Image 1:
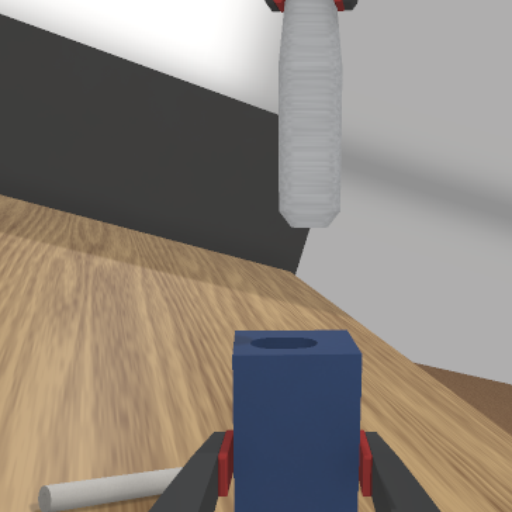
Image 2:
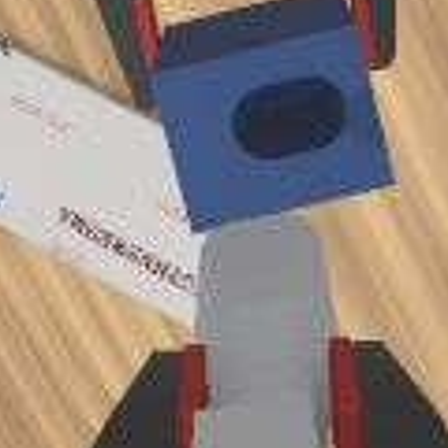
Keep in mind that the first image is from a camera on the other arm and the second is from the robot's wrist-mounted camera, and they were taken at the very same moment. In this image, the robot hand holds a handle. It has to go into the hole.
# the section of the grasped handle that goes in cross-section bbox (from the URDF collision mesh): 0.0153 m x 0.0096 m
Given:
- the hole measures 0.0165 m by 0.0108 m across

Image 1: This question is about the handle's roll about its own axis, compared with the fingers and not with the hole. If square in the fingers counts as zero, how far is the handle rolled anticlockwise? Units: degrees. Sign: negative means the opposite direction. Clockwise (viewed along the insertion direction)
+8
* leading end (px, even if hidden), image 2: [260, 245]

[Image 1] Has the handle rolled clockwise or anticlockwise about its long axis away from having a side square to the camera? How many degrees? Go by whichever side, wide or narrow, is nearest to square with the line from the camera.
1 degree anticlockwise

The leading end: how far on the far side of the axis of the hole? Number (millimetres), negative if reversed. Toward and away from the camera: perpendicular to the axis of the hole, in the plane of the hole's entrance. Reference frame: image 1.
+9.7
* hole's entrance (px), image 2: [289, 118]

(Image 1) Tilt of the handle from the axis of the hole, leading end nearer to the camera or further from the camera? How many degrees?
0 degrees
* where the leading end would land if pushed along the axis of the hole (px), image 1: [308, 333]
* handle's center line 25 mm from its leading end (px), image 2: [264, 309]
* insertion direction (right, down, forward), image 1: [-0.01, 0.98, 0.20]
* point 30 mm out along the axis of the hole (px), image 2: [296, 167]
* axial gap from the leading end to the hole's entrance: 27.5 mm

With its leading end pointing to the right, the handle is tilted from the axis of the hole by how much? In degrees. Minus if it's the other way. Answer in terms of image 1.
0
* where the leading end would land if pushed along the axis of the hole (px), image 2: [259, 191]

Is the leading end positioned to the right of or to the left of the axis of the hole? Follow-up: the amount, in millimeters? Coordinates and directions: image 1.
6.1 mm right
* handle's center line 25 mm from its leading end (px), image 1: [310, 123]
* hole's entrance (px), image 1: [284, 342]
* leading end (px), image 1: [309, 227]

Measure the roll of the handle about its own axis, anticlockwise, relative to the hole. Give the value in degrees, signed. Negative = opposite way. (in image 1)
-4
